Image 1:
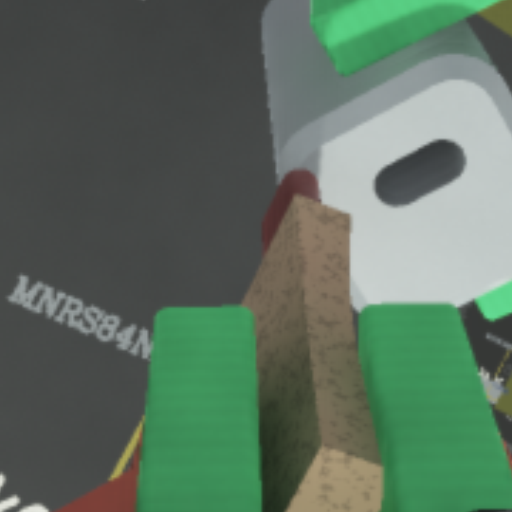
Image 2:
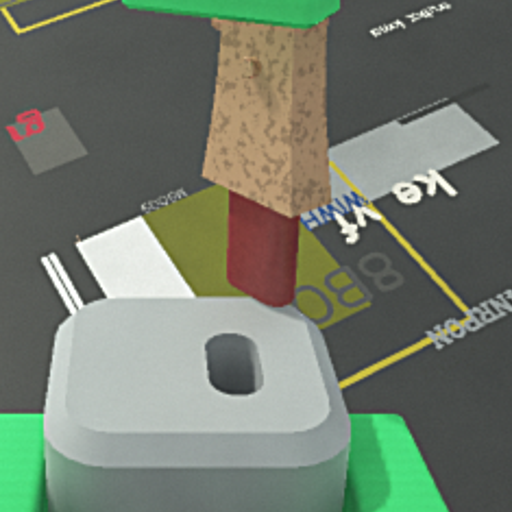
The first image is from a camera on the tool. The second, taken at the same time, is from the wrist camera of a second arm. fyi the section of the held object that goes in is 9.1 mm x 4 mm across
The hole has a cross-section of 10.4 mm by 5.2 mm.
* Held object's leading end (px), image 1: (289, 203)
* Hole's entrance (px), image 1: (419, 173)
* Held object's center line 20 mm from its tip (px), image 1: (299, 305)
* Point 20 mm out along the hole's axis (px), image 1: (454, 267)
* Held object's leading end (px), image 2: (259, 289)
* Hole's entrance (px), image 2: (233, 362)
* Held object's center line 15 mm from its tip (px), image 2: (265, 162)
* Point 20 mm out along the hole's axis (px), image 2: (243, 172)
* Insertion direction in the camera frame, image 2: [0.00, 0.91, 0.42]
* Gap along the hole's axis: 0 mm
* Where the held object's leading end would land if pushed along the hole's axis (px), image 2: (259, 291)
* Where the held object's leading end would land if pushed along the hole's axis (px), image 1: (289, 202)
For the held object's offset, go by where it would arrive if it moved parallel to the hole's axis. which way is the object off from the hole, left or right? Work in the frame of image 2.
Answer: right
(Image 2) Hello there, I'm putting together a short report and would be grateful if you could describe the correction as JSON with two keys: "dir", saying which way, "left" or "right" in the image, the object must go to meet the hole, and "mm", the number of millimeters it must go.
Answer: {"dir": "left", "mm": 2}
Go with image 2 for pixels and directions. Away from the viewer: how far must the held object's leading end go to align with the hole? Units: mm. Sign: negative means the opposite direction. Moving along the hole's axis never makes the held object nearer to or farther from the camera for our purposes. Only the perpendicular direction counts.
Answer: -14
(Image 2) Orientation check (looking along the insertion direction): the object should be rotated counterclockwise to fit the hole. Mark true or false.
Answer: False
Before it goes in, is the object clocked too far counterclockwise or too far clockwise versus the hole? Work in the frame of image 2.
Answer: counterclockwise
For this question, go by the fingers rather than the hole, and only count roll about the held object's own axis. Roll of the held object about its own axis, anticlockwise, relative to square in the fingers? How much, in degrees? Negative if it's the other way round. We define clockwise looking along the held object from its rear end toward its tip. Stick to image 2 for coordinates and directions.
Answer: -24
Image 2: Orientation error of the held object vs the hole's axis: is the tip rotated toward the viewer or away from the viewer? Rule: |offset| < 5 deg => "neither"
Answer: neither
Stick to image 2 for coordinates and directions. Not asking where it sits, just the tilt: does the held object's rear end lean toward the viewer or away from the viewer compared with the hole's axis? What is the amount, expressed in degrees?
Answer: 1 deg away
